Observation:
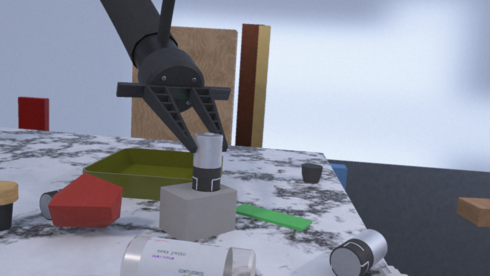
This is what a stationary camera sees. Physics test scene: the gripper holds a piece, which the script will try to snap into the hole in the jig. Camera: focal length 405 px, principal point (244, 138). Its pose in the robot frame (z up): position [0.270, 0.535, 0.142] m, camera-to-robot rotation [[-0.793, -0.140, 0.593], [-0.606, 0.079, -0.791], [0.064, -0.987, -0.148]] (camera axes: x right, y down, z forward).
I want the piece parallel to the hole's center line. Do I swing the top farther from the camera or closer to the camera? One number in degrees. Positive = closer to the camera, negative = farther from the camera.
0
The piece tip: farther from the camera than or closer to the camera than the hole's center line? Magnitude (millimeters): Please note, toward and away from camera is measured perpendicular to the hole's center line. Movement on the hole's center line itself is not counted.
Unclear from this view: probably between 3.0 mm closer and 11.0 mm farther. I'd look again from closer, or from another side.
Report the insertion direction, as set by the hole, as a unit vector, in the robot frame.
[0.00, 0.00, -1.00]
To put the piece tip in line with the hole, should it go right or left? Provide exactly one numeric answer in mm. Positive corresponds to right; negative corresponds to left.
+0.2
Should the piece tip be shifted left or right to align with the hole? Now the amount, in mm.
0.2 mm right
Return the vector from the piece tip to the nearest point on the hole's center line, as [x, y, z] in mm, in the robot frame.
[-0.3, 0.1, 0.0]
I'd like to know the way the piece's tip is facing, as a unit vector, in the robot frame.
[0.00, 0.00, -1.00]
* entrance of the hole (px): (206, 187)
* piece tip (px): (205, 187)
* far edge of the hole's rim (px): (206, 184)
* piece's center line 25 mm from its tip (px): (207, 161)
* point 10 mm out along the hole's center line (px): (206, 177)
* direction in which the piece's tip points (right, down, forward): [-0.07, 0.99, 0.15]
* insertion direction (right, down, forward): [-0.06, 0.99, 0.15]
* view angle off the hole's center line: 74 degrees
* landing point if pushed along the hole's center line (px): (205, 187)
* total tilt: 0 degrees
